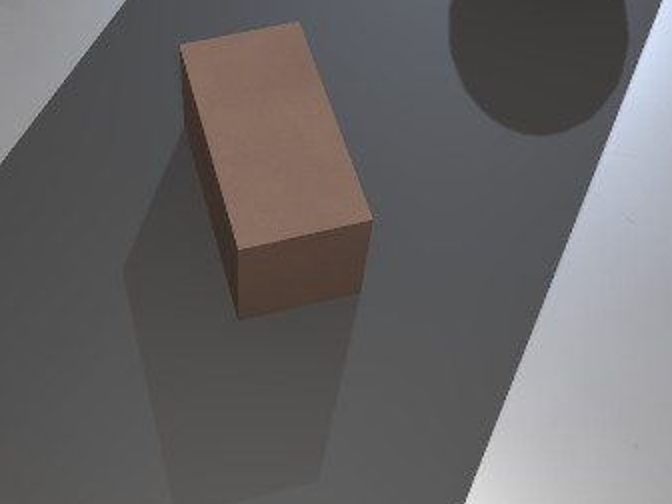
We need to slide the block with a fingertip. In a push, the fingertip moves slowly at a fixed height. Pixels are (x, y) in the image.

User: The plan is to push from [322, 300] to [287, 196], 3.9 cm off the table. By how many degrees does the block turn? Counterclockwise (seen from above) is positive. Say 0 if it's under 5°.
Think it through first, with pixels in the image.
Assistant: In the image, it goes mostly up.
The center of mass is at [269, 167]. Projected to the push's height, it's at [270, 145].
The push's line passes through the center of mass.
Pushing up, through the center of mass, slides it with almost no turn.
Answer: 0
